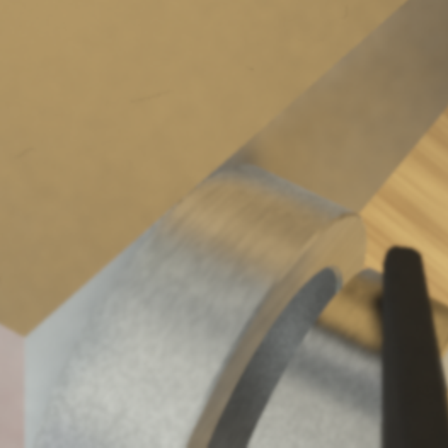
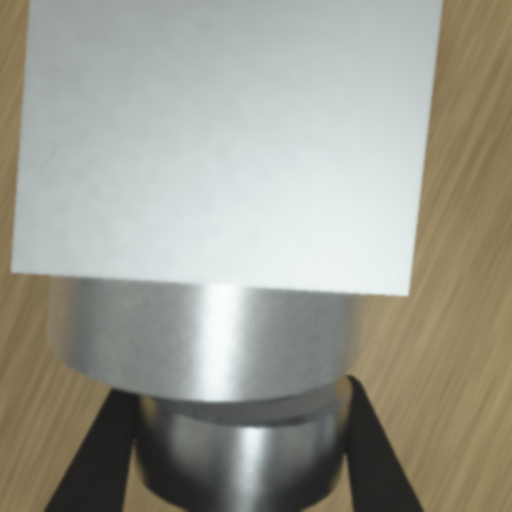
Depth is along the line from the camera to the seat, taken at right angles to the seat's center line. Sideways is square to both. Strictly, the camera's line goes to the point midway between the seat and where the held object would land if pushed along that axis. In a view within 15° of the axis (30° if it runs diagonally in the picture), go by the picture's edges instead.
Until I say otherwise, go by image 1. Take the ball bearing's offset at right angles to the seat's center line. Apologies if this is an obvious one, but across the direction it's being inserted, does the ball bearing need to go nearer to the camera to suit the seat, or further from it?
further

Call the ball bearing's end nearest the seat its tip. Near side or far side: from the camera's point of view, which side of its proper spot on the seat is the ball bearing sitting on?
Near side

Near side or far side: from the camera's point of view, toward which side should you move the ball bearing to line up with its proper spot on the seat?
Far side

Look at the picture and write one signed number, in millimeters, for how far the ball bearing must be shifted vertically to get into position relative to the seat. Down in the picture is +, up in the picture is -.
+1.4 mm
